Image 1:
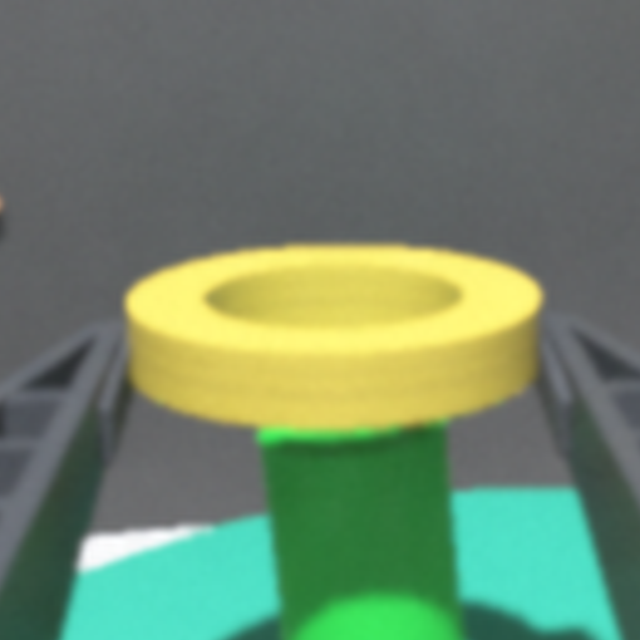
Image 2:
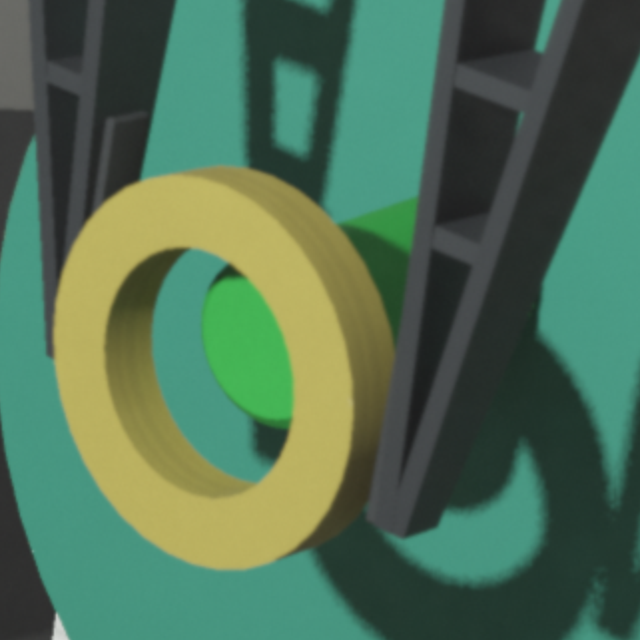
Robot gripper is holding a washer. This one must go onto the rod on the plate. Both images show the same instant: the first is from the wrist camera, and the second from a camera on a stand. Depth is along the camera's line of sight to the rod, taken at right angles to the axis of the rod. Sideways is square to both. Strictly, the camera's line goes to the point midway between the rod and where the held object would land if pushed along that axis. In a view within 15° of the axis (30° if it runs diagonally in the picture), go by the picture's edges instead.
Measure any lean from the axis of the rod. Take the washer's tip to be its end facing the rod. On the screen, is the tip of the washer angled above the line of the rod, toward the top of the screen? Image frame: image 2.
No

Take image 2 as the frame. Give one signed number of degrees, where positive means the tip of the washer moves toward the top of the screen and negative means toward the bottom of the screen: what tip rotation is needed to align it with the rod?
4

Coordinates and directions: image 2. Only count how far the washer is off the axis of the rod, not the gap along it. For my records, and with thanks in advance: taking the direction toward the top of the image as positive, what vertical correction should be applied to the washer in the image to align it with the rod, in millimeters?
+1 mm

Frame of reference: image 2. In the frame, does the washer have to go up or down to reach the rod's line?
It has to go up in the frame.

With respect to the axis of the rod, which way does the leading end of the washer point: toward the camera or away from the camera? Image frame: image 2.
Toward

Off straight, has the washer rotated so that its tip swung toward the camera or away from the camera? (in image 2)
Toward the camera

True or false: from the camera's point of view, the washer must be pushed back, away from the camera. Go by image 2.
True
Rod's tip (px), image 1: x=350, y=414
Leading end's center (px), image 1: x=334, y=366
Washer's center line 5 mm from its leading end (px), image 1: x=333, y=310
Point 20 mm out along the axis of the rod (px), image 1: x=327, y=186
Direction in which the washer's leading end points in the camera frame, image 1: [0.02, 0.96, 0.28]
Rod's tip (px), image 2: x=264, y=343
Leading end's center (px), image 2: x=244, y=359
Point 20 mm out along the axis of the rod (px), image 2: x=125, y=396
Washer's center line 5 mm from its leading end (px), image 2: x=206, y=369
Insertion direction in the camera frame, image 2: [0.69, -0.14, 0.71]
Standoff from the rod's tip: 4 mm
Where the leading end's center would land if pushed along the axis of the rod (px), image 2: x=273, y=348
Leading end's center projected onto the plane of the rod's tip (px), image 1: x=339, y=415

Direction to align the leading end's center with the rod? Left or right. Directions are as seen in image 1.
Right
